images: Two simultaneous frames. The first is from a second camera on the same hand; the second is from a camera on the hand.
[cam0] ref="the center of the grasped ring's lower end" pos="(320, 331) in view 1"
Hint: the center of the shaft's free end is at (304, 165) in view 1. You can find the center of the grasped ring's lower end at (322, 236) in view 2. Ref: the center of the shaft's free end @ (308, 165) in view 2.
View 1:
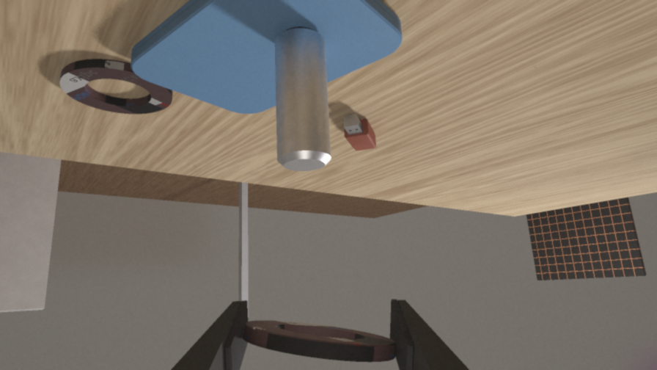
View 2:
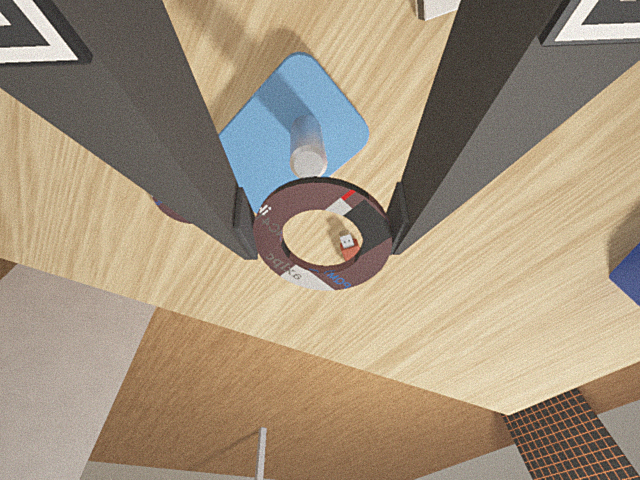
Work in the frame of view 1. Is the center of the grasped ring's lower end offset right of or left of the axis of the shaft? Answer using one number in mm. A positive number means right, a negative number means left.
3

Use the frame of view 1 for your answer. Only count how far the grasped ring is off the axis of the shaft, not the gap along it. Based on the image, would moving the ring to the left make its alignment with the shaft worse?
No

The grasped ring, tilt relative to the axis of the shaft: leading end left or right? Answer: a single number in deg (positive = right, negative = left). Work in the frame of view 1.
10

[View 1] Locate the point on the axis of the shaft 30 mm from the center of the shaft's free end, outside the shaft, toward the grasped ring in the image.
(307, 260)

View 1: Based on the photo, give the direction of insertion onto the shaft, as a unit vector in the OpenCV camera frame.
[-0.05, -0.97, 0.24]

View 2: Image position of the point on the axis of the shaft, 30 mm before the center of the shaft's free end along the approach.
(311, 200)

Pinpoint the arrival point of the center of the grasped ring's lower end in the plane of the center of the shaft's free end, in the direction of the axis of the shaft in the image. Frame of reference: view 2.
(315, 167)

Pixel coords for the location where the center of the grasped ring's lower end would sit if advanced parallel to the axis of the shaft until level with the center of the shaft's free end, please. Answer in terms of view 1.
(313, 165)

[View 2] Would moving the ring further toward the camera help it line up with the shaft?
Yes

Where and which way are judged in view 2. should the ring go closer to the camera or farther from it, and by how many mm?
closer to the camera, 1 mm
